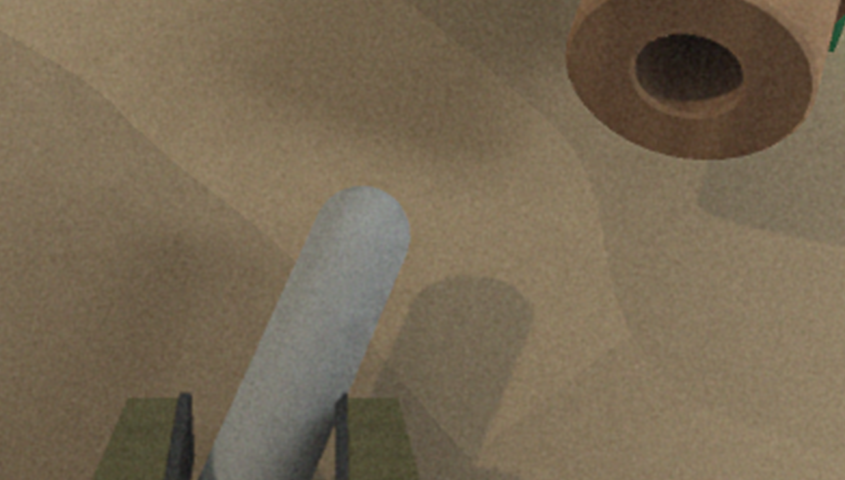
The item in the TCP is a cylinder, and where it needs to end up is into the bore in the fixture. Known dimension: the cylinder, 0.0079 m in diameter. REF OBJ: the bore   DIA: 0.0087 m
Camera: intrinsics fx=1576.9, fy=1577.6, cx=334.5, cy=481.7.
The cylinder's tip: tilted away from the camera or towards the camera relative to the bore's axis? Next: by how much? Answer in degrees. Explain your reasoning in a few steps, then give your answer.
Tip at (377, 197)
20 mm back along its center line: (290, 399)
If it were straight, that would be at (299, 398)
The difference has a component of 4.8 px away from the camera
At about 6.12 px/mm, that's 4.8 / 6.12 = 0.8 mm
Its tail end leans asin(0.8 / 20) = 2° that way, so its tip points towards the camera
=> 2° towards
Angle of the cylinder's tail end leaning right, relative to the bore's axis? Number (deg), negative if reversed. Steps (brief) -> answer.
Tip at (377, 197)
20 mm back along its center line: (290, 399)
If it were straight, that would be at (299, 398)
The difference has a component of 9.2 px left
At about 12.9 px/mm, that's 9.2 / 12.9 = 0.7 mm
Its tail end leans asin(0.7 / 20) = 2° that way, so its tip points right
=> -2
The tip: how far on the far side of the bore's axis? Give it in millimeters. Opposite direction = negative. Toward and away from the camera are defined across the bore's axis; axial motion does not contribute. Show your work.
Tip at (377, 197), bore at (687, 77)
Gap along the axis ≈ 12.7 mm
Pushed straight in, it lands at (422, 83)
Its miss has a component of 88.7 px away from the camera
Scale that way ≈ 8.31 px/mm
Offset = 88.7 / 8.31 = 10.7 mm
=> 10.7
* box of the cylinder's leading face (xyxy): [357, 183, 398, 211]
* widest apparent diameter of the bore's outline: 110 px
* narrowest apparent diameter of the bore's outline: 77 px
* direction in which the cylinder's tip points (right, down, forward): [0.35, -0.85, 0.39]
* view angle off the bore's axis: 47°
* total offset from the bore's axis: 23.1 mm
